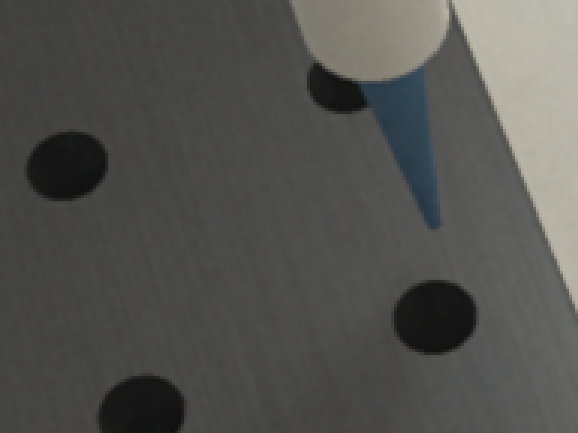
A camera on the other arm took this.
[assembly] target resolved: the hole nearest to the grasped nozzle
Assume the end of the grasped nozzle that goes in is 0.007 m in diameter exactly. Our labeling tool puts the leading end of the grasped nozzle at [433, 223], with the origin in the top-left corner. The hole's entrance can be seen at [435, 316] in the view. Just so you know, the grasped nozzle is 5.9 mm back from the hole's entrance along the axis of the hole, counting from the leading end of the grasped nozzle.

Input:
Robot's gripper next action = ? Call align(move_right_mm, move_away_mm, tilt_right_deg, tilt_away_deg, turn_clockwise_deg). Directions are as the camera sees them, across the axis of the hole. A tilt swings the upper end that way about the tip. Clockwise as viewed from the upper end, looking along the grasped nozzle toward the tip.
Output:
align(-2.3, -7.2, 1, 2, 0)
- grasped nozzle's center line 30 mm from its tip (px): [384, 51]
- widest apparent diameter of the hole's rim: 85 px
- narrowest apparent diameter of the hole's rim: 75 px
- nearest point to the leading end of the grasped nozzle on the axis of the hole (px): [427, 289]
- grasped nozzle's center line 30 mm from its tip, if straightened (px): [387, 40]
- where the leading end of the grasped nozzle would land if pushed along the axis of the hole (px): [441, 252]
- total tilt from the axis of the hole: 2°
